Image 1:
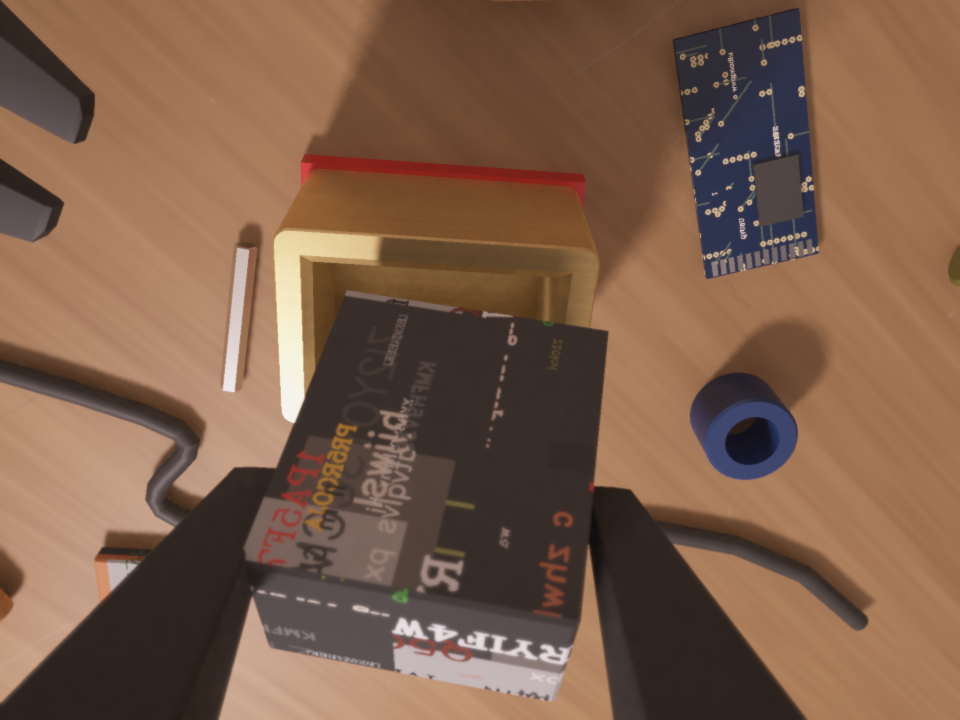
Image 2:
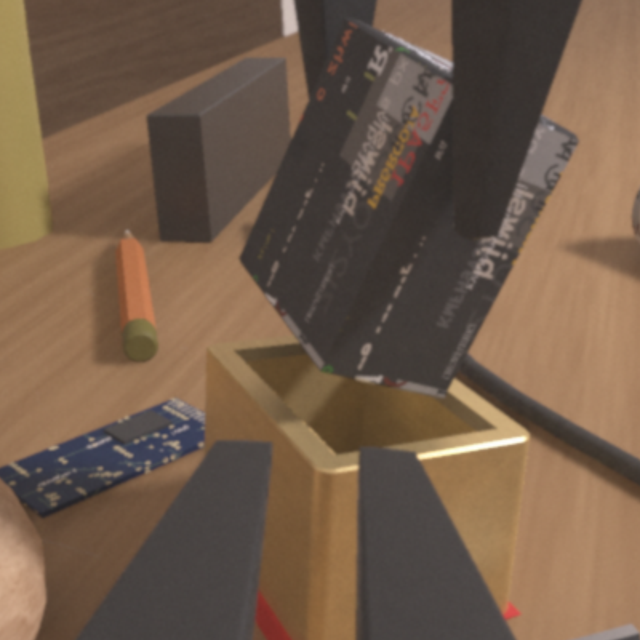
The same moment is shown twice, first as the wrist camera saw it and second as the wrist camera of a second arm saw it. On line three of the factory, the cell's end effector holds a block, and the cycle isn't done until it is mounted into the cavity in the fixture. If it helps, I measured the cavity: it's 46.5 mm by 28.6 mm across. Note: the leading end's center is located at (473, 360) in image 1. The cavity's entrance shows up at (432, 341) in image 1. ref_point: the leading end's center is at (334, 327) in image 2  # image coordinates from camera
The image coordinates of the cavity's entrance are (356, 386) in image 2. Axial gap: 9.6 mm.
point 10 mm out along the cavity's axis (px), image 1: (430, 367)
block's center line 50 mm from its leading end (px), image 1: (414, 611)
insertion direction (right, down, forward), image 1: [0.00, -0.50, 0.87]
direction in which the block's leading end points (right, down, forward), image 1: [0.17, -0.74, 0.65]
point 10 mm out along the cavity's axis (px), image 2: (360, 338)
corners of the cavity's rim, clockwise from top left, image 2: (245, 352), (368, 338), (483, 425), (340, 448)
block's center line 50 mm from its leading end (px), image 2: (447, 94)
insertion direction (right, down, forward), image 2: [-0.07, 0.94, 0.32]
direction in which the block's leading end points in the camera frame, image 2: [-0.42, 0.86, 0.28]
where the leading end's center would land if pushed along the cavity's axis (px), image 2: (331, 372)
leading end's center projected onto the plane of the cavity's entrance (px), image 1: (473, 336)
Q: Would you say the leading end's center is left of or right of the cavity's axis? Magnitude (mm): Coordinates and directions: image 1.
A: right, 8 mm
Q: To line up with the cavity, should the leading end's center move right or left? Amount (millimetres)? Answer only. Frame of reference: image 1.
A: left, 8 mm
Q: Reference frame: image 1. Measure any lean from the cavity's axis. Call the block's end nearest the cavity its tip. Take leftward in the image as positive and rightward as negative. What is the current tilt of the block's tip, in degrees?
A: -9°
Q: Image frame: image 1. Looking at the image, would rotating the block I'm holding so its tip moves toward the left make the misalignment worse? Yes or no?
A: No
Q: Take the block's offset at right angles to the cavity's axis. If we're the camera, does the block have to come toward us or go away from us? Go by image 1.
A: away from us
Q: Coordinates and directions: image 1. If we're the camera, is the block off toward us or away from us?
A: toward us
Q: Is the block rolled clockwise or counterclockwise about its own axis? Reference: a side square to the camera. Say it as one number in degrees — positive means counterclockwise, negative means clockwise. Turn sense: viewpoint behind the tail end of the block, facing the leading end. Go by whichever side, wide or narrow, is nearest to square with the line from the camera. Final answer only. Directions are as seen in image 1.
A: +6
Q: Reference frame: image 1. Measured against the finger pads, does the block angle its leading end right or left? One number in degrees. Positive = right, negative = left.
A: +9
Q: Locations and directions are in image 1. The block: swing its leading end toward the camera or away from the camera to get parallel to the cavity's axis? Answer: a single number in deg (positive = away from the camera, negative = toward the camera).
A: +19
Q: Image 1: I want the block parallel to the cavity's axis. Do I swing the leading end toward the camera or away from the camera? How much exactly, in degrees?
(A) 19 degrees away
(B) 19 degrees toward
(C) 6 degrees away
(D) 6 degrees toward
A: A
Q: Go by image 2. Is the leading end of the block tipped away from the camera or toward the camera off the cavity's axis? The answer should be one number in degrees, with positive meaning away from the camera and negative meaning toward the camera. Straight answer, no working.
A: -1
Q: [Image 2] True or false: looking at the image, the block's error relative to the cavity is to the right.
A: False
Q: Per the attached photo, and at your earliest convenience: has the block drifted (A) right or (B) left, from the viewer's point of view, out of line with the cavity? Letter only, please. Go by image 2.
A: B
